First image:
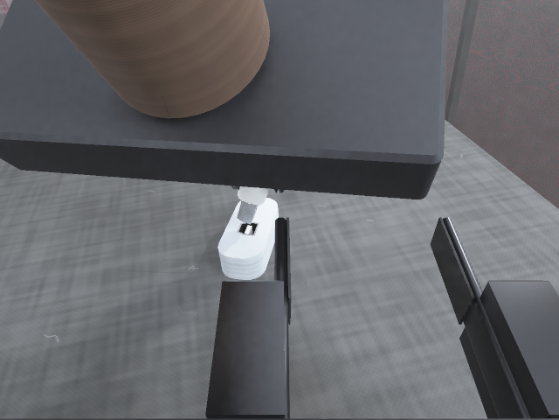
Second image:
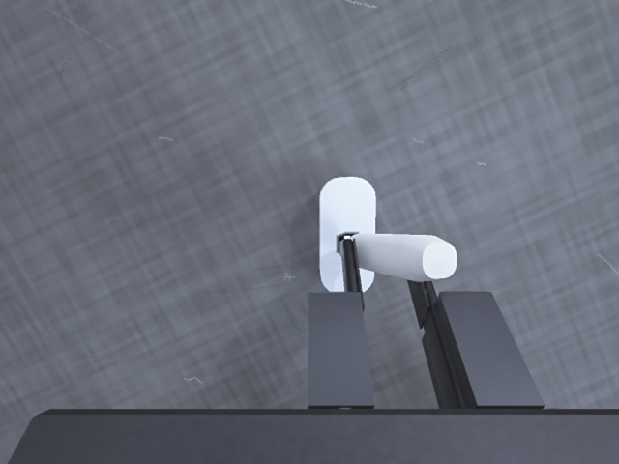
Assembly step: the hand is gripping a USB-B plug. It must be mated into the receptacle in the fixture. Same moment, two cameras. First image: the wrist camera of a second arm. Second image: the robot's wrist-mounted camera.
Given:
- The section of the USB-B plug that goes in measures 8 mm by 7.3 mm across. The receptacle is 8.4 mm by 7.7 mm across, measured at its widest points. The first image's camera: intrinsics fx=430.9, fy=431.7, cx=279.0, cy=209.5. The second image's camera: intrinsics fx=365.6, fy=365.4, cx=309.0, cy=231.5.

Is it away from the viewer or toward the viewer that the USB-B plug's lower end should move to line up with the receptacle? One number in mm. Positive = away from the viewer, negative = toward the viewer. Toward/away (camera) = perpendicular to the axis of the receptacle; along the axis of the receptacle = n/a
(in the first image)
+0.4
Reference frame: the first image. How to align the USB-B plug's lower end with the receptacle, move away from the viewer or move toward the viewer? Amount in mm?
0.4 mm away
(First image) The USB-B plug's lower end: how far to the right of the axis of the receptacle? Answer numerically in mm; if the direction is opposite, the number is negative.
-0.5
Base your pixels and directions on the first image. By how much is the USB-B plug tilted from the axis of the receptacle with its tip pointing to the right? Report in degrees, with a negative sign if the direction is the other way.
-19
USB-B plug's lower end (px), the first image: (245, 217)
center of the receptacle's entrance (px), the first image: (247, 228)
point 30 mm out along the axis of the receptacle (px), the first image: (241, 176)
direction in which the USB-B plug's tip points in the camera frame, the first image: [-0.27, 0.80, 0.54]
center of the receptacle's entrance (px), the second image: (347, 244)
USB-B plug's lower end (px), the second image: (348, 248)
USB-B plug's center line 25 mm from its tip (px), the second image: (380, 252)
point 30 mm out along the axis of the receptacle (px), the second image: (357, 259)
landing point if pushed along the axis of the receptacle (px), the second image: (346, 245)
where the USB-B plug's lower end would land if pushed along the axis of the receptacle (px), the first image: (246, 229)
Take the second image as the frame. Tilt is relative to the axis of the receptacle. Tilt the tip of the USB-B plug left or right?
Right
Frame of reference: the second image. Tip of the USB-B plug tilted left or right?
Left
